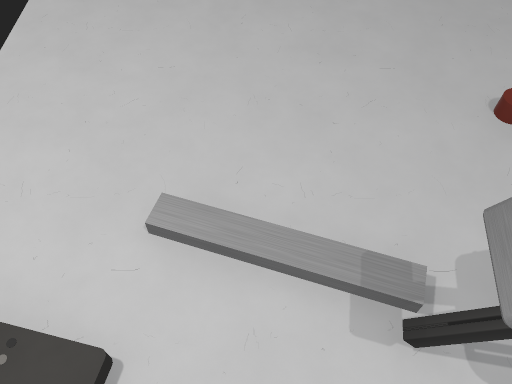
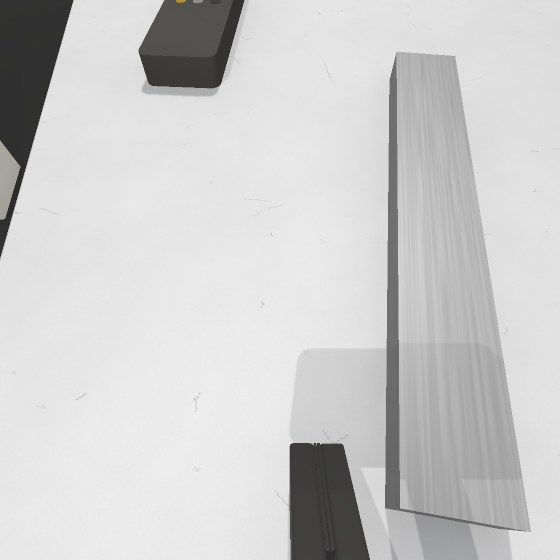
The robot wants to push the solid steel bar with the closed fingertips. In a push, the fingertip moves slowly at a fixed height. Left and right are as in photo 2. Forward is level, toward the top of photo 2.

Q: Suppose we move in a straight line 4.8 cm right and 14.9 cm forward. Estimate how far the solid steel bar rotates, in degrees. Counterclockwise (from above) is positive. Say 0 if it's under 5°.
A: 0
